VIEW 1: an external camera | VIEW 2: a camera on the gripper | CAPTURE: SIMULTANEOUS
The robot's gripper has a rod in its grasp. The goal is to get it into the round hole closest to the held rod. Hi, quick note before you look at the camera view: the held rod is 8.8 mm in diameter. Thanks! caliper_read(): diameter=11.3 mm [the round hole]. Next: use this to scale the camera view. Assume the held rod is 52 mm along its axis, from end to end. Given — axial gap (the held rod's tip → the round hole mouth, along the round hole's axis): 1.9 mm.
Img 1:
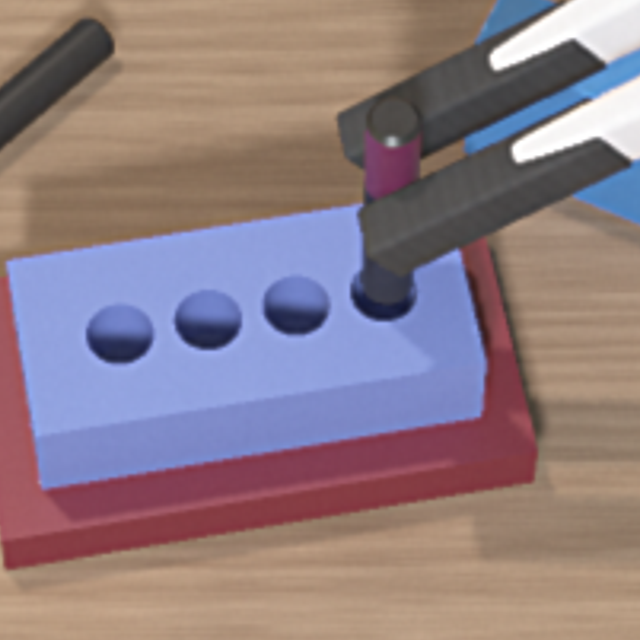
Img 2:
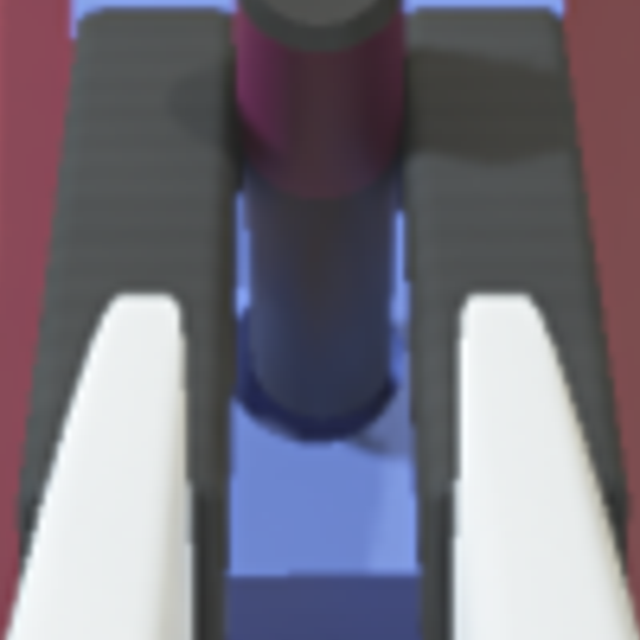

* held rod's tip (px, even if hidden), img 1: (386, 283)
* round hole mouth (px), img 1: (383, 291)
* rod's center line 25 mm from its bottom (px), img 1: (390, 206)
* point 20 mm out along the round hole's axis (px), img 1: (386, 231)
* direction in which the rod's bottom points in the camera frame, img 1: [0.01, 0.59, 0.81]
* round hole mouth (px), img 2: (314, 358)
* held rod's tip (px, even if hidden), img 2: (322, 356)
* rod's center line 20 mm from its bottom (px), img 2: (321, 224)
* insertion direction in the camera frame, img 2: [0.01, 0.54, 0.84]
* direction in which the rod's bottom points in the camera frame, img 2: [0.00, 0.54, 0.84]
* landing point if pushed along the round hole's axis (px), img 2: (322, 367)
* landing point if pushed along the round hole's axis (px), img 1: (386, 288)
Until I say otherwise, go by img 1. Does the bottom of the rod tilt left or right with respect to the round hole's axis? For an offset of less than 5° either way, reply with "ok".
ok
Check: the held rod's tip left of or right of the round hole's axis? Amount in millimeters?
0 mm
